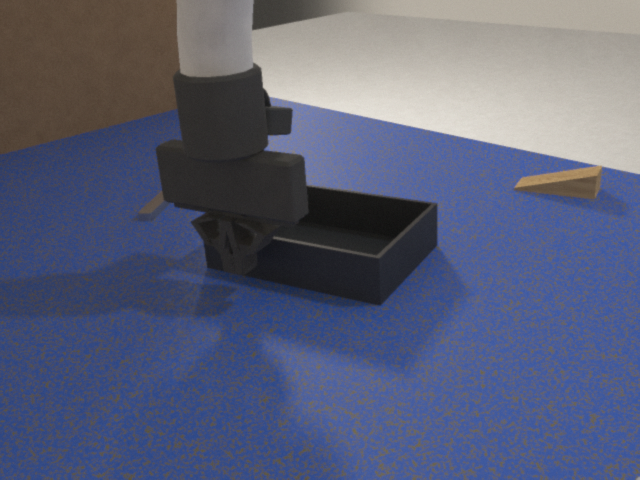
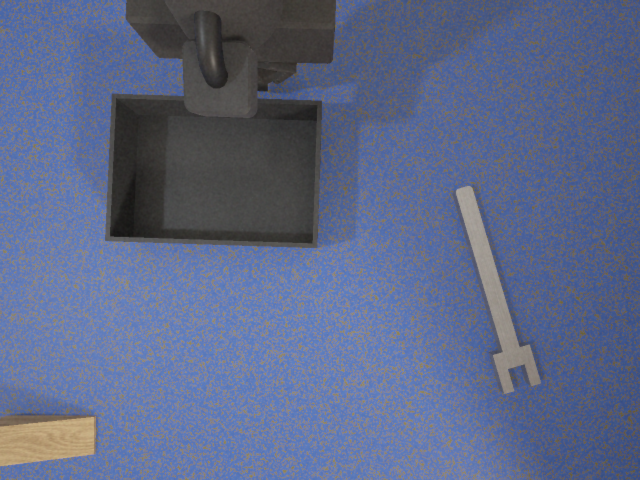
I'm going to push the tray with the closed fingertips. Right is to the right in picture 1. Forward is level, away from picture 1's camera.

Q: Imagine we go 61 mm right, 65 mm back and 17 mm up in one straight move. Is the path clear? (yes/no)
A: yes
